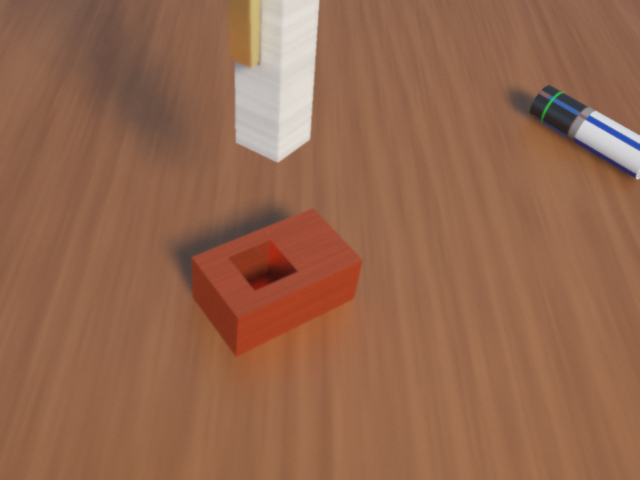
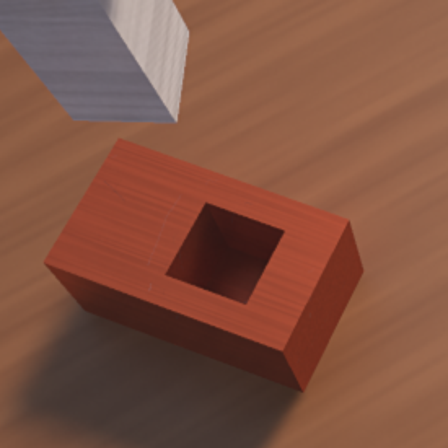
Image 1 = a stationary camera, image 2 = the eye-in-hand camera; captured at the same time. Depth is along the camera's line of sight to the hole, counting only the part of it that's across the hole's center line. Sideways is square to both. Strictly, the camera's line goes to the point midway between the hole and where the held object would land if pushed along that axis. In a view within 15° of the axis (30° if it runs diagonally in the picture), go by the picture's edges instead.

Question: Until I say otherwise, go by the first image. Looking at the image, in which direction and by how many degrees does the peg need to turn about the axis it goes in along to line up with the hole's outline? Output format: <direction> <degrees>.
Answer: clockwise 19
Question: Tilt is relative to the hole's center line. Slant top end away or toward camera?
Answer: toward
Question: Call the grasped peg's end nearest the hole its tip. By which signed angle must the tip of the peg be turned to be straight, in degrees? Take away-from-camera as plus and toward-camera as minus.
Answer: +4°
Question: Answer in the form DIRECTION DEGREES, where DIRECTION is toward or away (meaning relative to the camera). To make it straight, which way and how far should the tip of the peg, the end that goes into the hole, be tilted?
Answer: away 4
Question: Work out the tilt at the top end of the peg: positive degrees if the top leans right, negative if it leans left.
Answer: -3°
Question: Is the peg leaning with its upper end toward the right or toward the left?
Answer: Its upper end is leaning toward the left.
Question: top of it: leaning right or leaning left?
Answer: left
